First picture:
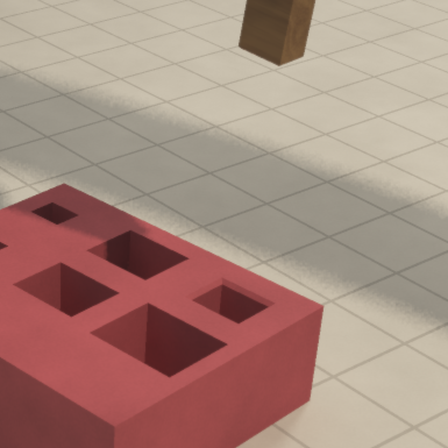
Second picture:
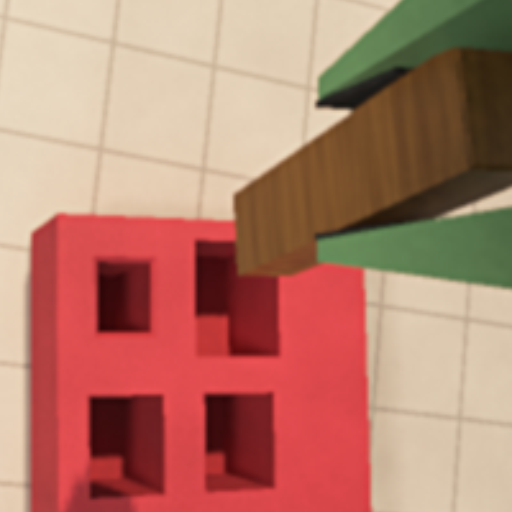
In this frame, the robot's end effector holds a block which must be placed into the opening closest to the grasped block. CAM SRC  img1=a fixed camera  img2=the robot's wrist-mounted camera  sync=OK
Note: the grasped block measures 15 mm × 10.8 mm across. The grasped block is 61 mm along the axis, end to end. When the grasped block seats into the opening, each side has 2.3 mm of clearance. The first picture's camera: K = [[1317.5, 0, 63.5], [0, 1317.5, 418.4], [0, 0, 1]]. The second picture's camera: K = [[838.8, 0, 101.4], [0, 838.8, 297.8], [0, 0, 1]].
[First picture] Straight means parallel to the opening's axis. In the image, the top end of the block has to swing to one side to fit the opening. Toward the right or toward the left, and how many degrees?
Toward the left, 5°
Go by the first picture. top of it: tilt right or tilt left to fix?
left
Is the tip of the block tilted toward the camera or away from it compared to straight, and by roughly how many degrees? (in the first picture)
Away from the camera, 3°
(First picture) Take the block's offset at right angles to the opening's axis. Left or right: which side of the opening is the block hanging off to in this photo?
right
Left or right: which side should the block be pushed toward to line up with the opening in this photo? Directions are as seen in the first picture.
left
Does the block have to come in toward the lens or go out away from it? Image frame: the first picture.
out
